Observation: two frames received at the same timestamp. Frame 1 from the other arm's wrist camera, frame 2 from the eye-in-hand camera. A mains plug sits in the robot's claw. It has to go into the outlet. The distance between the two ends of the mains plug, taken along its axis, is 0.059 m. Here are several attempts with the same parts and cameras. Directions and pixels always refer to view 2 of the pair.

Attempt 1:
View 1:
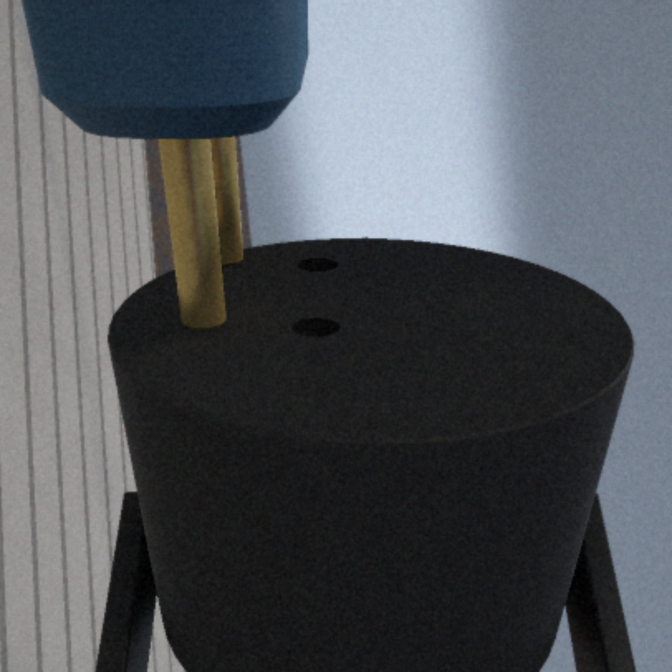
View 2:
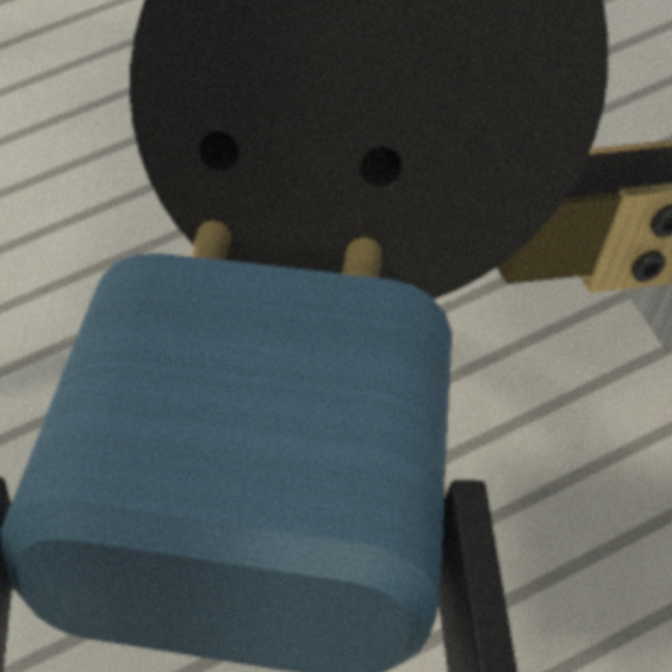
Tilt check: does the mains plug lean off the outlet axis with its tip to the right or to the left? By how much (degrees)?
0°

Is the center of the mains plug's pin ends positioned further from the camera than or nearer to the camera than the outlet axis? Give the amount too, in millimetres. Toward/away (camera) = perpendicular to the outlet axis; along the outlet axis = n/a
11 mm further

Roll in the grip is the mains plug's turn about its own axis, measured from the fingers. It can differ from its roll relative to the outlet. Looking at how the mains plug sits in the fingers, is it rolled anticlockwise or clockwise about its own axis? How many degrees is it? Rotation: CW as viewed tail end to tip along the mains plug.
0°

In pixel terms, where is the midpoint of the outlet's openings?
[299, 159]

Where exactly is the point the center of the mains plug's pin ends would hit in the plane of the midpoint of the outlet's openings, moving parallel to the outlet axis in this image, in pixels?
[288, 242]

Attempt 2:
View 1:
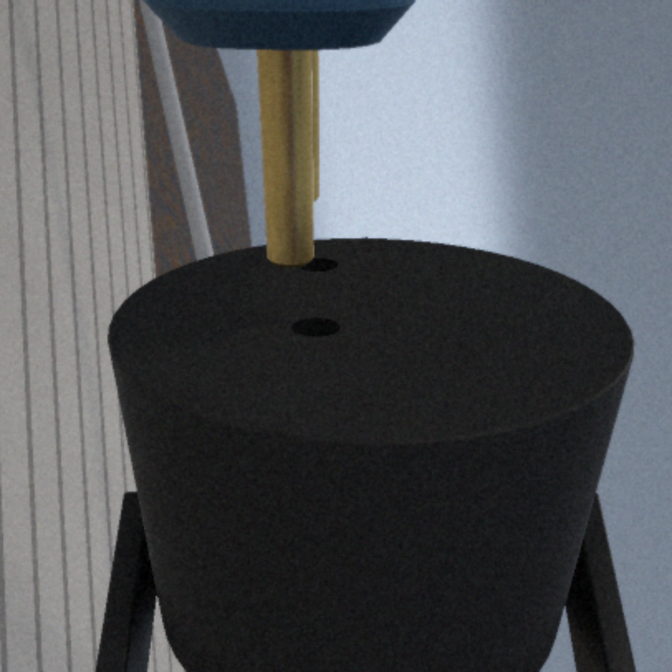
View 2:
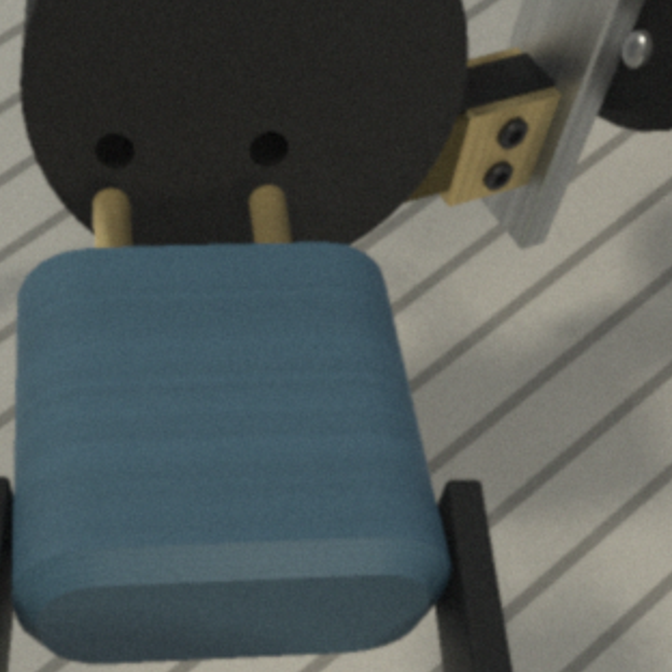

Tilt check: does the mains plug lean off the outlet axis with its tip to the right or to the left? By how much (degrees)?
2° left

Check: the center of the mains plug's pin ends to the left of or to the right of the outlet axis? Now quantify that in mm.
1 mm left

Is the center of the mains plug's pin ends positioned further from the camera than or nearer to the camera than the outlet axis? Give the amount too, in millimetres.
2 mm further

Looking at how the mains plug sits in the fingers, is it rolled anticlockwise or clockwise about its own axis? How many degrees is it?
2° clockwise

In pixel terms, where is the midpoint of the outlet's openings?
[192, 150]

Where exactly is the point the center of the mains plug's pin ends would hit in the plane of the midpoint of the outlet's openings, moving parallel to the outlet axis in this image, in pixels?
[187, 165]

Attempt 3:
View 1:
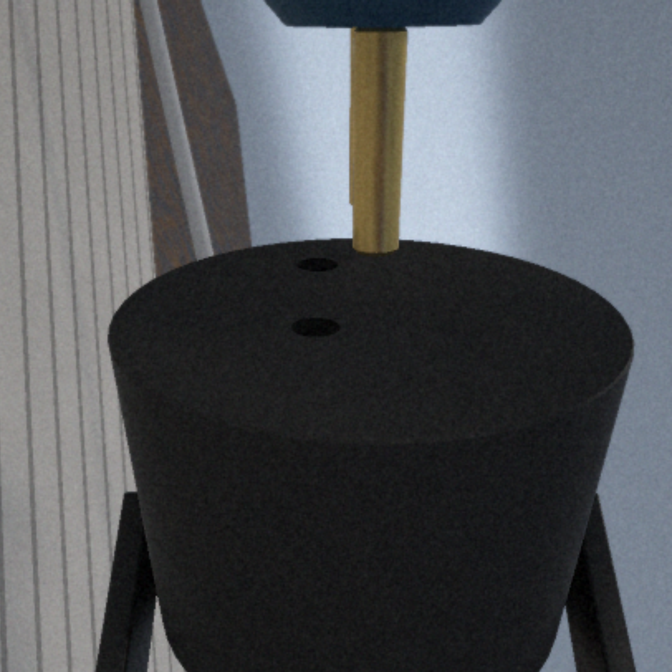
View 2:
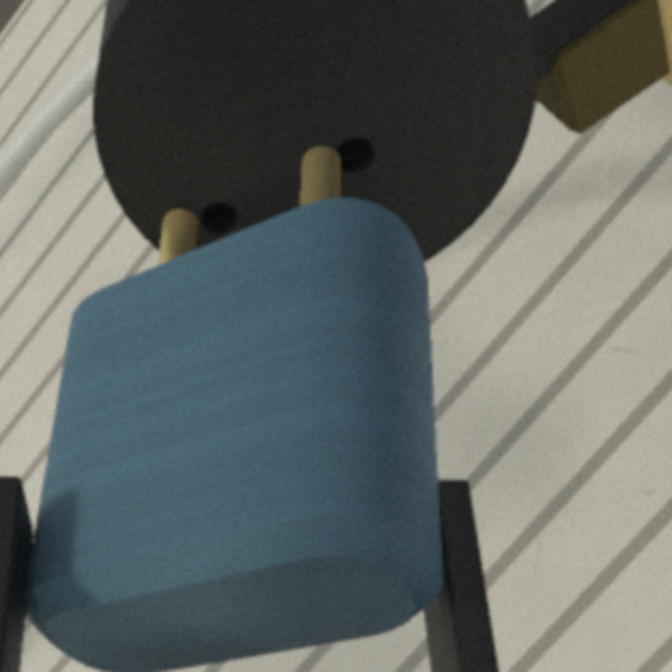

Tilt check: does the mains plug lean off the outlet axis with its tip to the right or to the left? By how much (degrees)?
2° right

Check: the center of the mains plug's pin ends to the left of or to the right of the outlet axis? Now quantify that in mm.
4 mm left

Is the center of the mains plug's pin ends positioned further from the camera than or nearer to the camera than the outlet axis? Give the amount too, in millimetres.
4 mm nearer

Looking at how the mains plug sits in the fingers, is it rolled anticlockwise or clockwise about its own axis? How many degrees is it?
31° anticlockwise

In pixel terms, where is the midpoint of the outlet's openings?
[284, 187]

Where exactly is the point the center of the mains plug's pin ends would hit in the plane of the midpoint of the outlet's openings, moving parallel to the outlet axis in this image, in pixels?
[248, 159]

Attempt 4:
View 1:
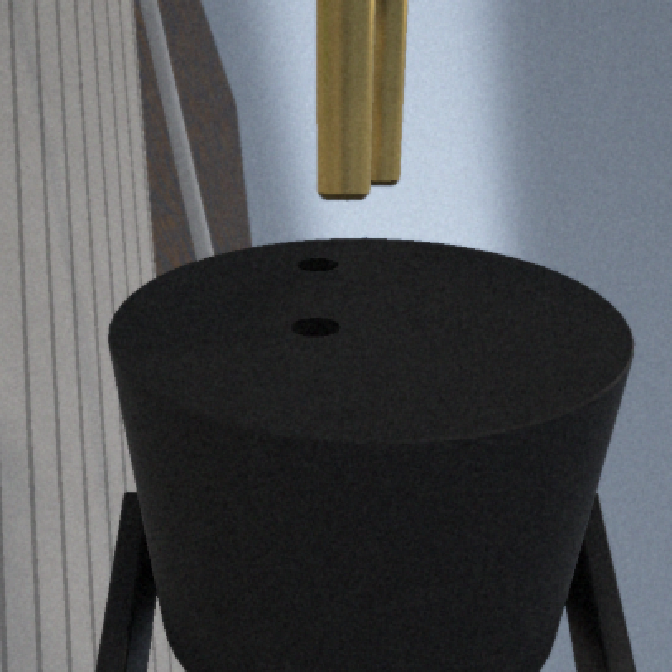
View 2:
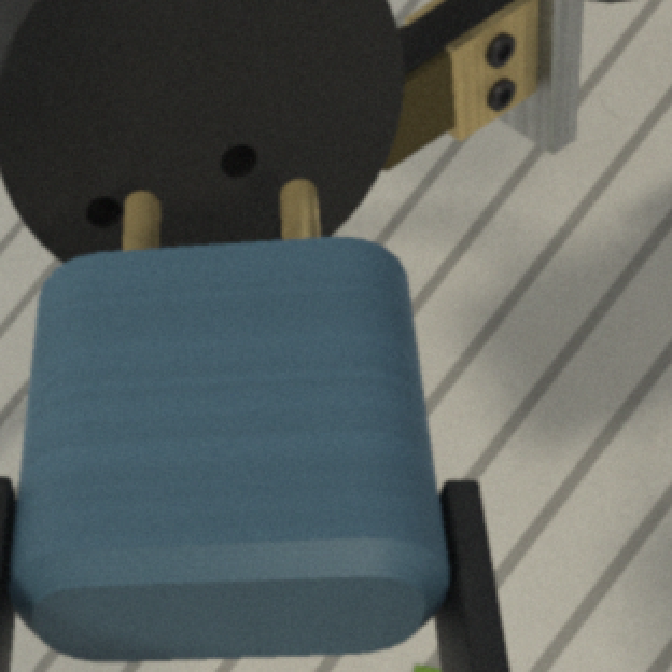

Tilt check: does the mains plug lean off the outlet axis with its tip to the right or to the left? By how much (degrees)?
9° right

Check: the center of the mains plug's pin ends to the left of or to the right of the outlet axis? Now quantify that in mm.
6 mm right

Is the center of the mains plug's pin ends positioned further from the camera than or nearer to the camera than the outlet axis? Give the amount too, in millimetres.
5 mm nearer

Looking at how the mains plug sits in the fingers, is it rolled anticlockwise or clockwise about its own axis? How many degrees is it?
5° anticlockwise

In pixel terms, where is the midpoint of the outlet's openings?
[170, 187]

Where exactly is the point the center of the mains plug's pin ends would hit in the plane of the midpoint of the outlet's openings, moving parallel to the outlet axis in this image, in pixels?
[205, 142]

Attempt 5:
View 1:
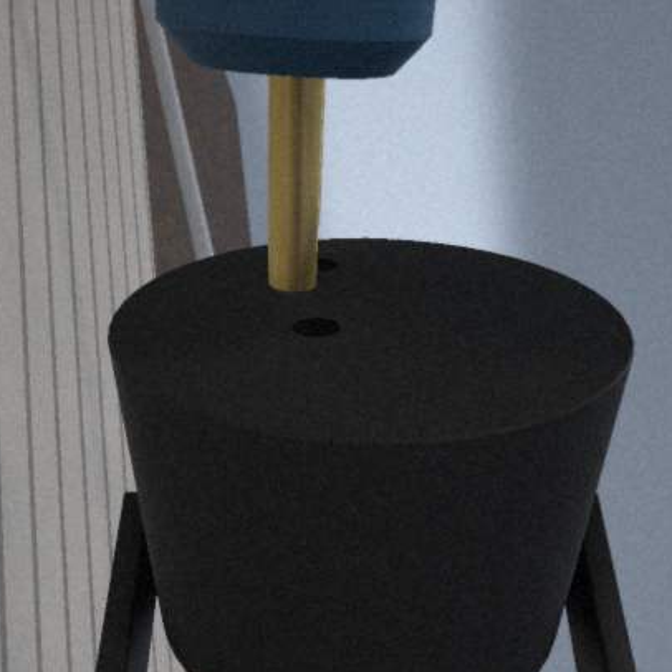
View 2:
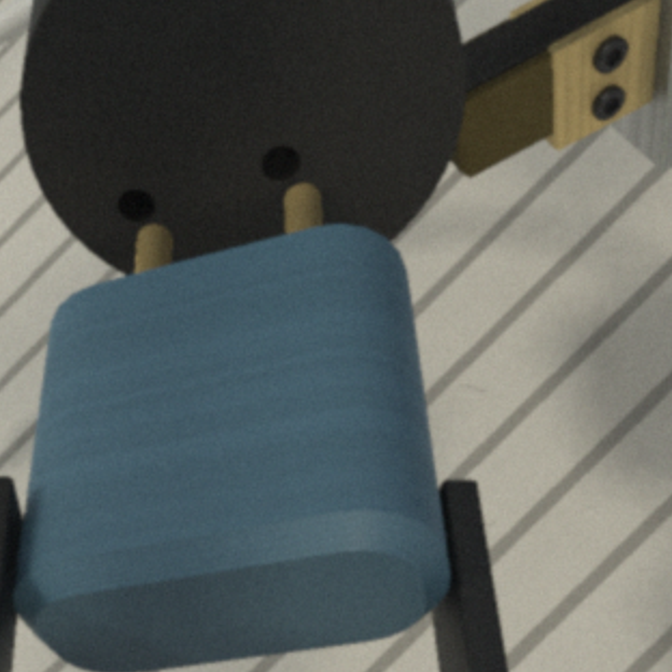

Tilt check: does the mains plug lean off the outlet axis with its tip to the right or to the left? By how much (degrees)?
1° right

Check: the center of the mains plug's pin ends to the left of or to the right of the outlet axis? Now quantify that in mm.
2 mm right

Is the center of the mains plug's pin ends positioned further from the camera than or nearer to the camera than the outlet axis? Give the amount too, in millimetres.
1 mm further

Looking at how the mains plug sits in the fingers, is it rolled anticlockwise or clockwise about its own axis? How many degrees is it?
18° anticlockwise

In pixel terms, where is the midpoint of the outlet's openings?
[207, 185]

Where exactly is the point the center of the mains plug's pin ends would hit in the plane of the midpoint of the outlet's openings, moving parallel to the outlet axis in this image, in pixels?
[226, 194]
